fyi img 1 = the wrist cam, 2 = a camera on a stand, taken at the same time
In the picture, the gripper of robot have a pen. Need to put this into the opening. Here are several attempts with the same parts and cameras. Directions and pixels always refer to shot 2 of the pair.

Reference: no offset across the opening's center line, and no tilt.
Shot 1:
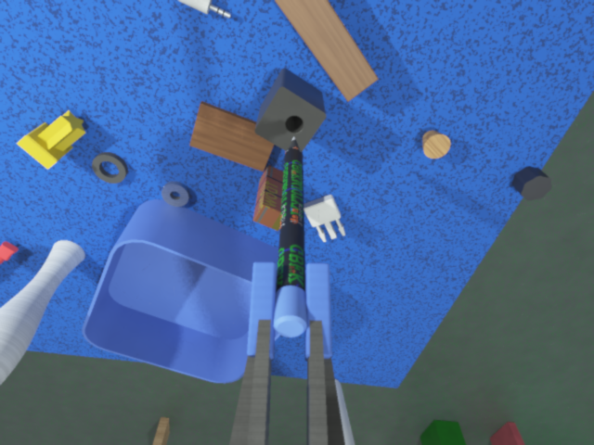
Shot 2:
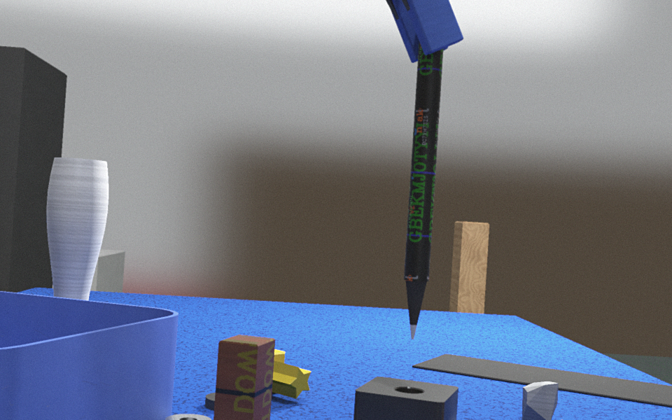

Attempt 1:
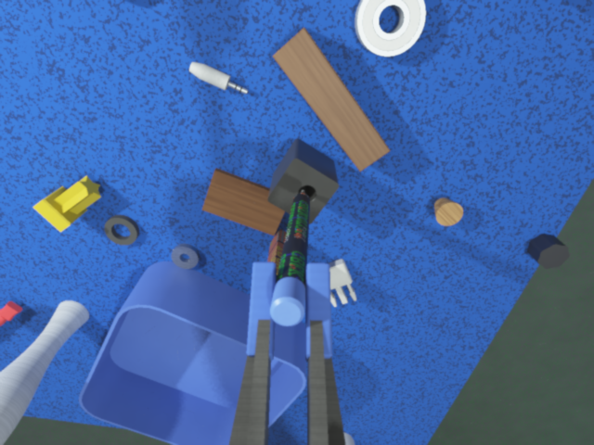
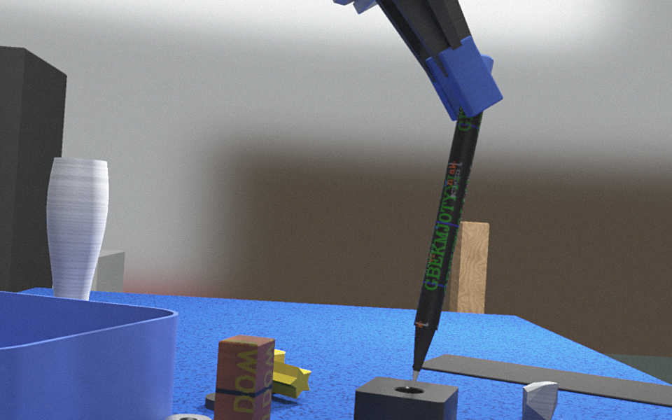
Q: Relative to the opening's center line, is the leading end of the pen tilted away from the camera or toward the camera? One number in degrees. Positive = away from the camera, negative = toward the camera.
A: -5

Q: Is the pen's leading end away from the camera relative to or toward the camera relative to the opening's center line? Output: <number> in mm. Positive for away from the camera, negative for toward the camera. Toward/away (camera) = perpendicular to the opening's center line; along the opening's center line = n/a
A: 4
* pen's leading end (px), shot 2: (413, 385)
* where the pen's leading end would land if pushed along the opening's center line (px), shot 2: (413, 388)
